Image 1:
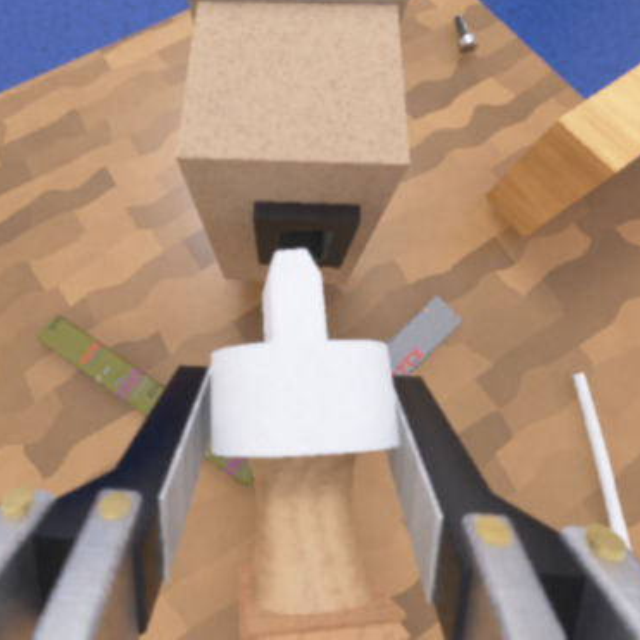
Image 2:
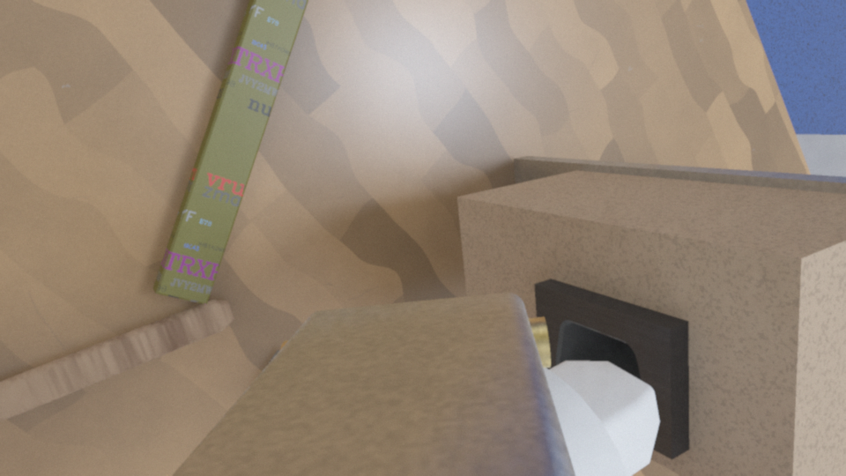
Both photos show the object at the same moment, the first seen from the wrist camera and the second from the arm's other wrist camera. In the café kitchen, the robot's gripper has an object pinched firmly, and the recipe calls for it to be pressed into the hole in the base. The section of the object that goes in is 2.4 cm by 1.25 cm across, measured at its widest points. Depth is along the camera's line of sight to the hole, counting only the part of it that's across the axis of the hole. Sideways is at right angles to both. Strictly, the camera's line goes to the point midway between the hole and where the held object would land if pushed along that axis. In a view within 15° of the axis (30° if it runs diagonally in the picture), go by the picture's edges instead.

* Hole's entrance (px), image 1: (302,246)
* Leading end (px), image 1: (287,258)
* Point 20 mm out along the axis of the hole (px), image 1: (301,307)
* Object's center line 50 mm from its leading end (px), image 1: (300,462)
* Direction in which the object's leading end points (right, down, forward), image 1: [-0.04, -0.93, 0.36]
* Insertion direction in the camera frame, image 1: [0.05, -0.93, 0.36]
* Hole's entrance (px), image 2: (596,363)
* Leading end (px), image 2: (628,389)
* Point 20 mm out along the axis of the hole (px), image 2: (530,391)
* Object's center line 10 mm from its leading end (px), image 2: (591,411)
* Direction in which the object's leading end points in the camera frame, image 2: [0.84, -0.30, 0.45]
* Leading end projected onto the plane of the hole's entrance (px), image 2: (664,372)
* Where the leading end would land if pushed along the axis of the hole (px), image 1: (288,222)

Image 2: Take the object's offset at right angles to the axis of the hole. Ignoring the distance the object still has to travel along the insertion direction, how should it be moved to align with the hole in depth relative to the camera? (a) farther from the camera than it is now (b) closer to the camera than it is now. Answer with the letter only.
a

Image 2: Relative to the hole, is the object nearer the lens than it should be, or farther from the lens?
Nearer

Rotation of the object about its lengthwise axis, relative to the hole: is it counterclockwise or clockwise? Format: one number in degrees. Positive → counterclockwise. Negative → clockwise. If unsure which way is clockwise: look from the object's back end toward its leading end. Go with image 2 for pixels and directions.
-8

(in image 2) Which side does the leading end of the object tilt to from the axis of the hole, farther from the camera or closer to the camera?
Closer

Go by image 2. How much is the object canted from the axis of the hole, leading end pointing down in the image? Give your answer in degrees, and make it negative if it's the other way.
-4

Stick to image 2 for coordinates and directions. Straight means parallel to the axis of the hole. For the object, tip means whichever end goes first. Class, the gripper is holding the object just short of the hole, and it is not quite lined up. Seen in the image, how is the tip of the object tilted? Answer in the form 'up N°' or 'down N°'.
up 4°

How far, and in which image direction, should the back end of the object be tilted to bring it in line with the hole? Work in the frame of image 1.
5° to the left

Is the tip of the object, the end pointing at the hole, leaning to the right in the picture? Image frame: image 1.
No
